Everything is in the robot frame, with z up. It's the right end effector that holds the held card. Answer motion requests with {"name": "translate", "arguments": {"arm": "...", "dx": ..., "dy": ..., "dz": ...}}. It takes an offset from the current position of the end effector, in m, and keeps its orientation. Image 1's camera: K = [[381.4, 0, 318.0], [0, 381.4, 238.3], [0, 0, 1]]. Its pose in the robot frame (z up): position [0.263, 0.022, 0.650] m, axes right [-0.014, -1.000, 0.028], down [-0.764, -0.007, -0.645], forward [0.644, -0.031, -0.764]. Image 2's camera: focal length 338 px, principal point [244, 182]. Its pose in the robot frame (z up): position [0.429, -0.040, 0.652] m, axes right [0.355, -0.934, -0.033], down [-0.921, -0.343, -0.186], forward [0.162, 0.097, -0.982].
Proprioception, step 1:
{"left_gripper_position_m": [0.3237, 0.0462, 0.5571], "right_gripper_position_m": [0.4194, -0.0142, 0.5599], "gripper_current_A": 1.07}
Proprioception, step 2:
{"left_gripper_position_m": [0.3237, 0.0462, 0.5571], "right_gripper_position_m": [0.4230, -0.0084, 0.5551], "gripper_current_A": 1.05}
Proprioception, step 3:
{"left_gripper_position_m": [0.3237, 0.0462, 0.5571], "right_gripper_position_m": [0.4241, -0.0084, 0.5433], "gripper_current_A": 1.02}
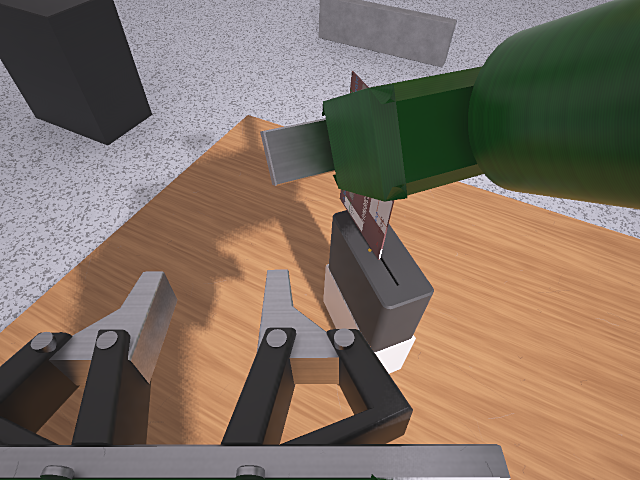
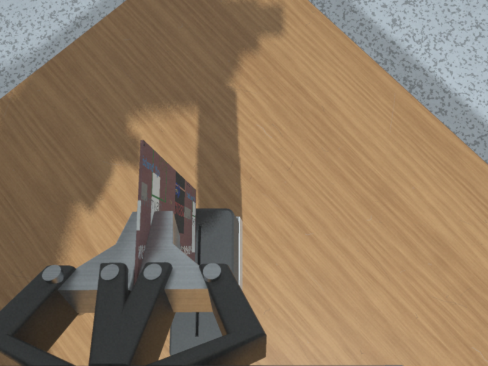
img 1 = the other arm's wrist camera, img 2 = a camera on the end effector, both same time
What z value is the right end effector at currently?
0.5433
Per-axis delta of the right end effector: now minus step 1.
[0.0047, 0.0058, -0.0166]
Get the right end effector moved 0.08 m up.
{"name": "translate", "arguments": {"arm": "right", "dx": 0.0000, "dy": 0.0000, "dz": 0.0800}}
